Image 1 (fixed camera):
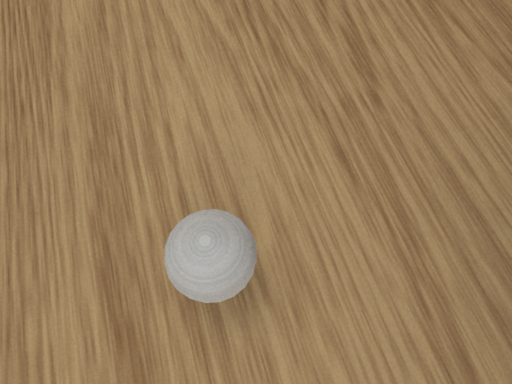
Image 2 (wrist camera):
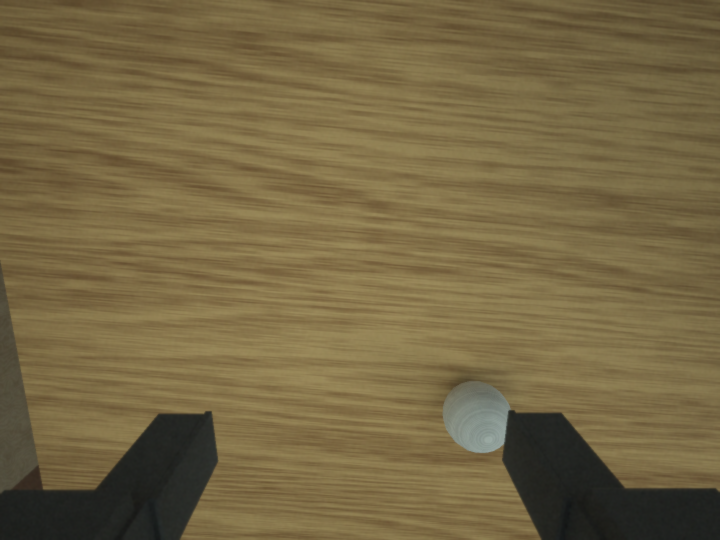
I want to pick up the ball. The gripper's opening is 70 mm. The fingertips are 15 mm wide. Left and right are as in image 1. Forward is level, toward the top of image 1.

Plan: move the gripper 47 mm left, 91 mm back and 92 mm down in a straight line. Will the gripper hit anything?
No.
